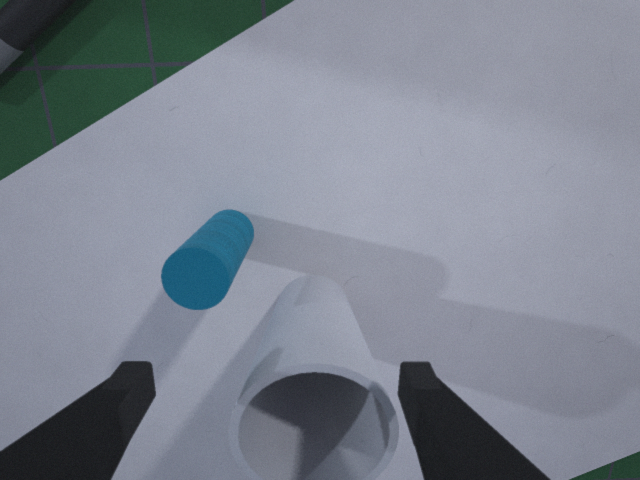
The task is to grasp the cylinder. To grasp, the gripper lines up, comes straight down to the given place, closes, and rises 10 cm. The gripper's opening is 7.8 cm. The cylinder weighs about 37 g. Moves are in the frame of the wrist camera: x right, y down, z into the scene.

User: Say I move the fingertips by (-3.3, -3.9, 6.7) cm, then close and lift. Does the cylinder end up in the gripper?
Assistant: Yes
